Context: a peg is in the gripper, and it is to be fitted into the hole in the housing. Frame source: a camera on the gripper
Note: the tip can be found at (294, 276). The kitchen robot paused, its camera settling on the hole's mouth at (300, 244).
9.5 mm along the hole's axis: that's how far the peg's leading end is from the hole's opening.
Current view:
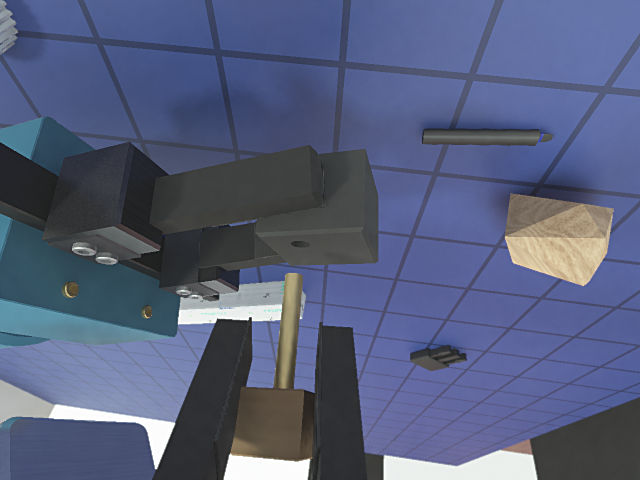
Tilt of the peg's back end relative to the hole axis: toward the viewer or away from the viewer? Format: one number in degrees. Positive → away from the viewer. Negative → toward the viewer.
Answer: -4.6

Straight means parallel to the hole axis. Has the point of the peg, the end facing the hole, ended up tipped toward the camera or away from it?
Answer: Away from it

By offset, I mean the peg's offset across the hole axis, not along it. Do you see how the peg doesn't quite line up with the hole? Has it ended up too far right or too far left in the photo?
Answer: It's ended up too far left.

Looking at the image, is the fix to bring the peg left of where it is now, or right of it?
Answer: The fix is to bring it right.

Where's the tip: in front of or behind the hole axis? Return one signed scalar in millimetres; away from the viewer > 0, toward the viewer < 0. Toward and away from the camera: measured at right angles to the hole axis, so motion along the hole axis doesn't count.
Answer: +0.9

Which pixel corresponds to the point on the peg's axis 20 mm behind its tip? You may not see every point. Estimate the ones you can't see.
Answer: (287, 347)

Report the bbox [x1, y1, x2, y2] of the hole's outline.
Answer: [290, 240, 309, 247]

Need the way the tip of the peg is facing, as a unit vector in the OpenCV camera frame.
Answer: [0.06, -0.90, 0.44]

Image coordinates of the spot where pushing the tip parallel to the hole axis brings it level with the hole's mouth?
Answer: (297, 245)
